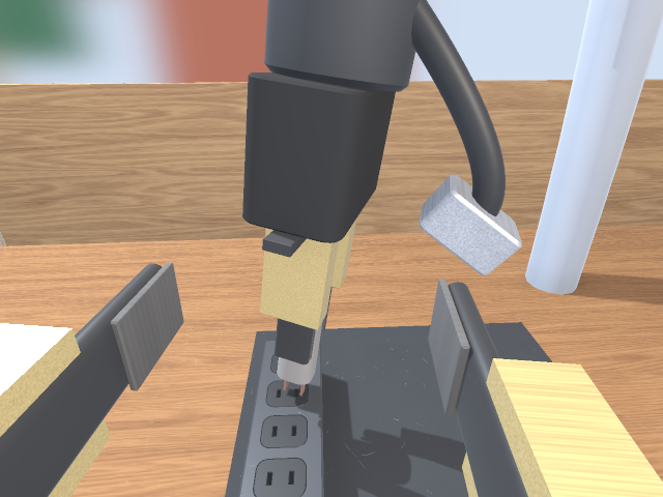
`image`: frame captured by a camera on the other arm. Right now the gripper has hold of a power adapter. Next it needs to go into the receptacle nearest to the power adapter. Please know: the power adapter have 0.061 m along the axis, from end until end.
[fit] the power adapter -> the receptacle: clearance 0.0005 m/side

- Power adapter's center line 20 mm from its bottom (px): (296, 368)

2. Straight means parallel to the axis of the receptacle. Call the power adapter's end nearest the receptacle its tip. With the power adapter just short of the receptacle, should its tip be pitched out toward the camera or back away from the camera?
Back away from the camera

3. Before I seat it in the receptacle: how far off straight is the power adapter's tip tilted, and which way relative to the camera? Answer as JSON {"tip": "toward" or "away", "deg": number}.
{"tip": "toward", "deg": 4}
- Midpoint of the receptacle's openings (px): (287, 393)
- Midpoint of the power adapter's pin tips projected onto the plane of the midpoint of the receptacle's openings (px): (294, 393)

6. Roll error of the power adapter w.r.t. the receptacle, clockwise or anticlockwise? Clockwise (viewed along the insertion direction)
Clockwise

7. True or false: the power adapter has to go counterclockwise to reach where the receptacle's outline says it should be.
True.

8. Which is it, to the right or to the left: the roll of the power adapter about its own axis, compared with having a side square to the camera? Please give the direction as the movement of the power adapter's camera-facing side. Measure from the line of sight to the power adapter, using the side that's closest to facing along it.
Left
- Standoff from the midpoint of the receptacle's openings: 3 mm
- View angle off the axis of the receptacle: 42°

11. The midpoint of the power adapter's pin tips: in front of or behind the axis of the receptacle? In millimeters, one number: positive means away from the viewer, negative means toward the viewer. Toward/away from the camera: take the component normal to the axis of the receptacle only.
-1

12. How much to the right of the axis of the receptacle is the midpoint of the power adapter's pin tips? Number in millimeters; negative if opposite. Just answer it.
5

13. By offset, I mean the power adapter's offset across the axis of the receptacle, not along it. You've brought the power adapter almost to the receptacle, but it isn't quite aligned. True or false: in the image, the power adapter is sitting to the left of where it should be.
False
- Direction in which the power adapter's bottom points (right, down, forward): [-0.14, 0.92, 0.36]
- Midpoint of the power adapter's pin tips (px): (293, 390)
